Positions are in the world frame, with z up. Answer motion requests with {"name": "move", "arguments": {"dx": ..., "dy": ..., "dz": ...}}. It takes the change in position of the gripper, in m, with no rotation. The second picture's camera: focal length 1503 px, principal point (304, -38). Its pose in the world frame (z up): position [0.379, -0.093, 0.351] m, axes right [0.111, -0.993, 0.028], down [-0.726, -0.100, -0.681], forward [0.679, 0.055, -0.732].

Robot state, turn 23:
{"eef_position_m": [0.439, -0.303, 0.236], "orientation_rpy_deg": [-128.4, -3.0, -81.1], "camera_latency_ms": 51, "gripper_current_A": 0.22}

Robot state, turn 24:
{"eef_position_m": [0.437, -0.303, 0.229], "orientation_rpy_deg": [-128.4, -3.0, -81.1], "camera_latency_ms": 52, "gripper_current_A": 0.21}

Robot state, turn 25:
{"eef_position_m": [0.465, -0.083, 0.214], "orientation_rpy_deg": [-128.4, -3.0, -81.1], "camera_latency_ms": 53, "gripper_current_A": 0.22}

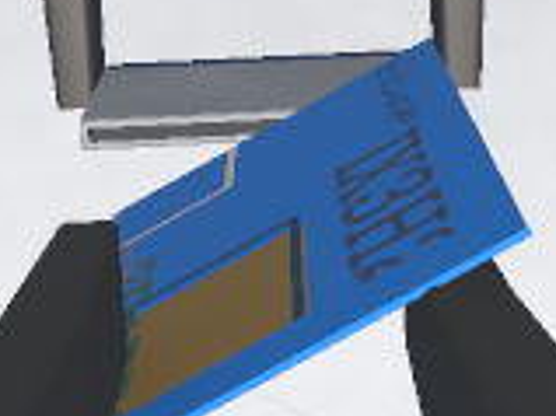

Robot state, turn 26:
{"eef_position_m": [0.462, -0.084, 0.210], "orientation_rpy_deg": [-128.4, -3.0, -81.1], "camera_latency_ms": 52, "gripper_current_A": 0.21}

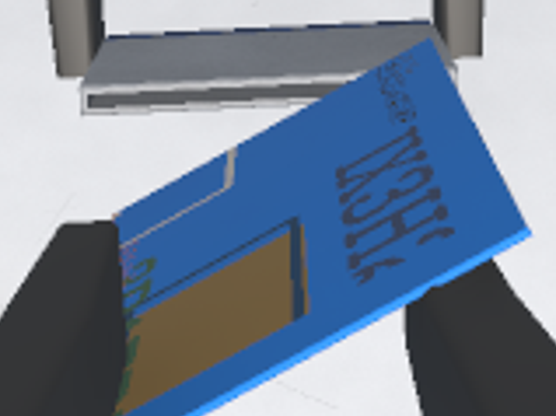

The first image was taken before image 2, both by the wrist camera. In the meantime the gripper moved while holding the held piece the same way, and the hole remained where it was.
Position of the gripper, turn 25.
[0.465, -0.083, 0.214]
